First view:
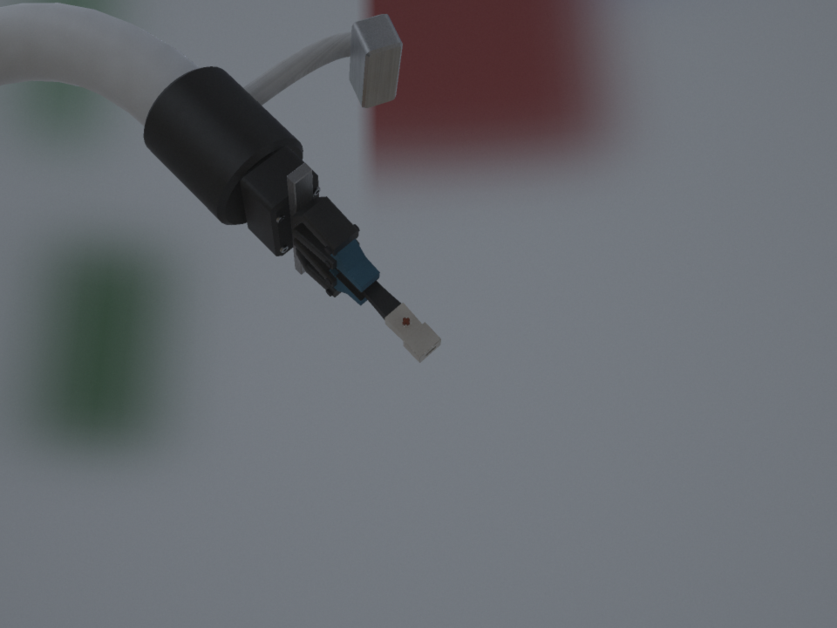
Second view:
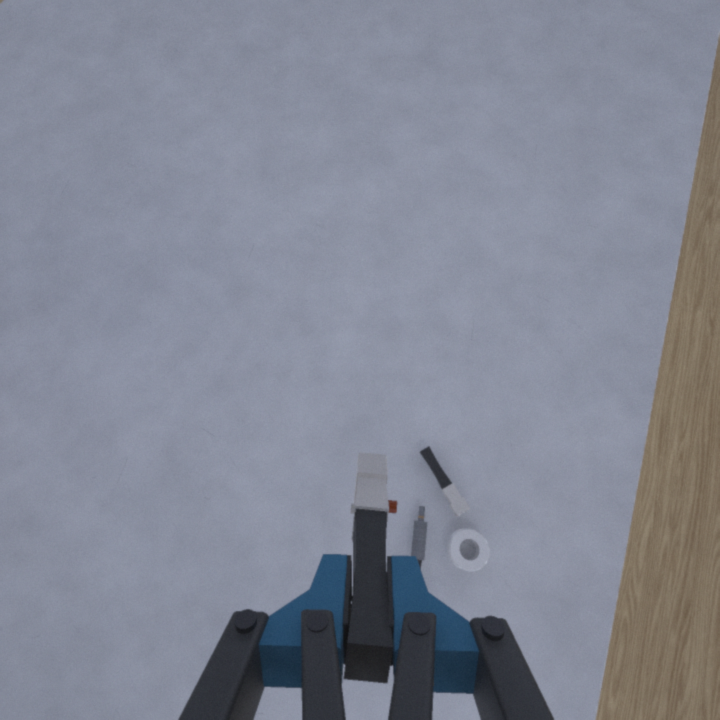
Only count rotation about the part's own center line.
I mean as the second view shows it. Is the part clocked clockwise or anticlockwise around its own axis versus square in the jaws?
clockwise
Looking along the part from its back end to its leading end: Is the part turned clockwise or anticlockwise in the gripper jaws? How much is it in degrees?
5° clockwise
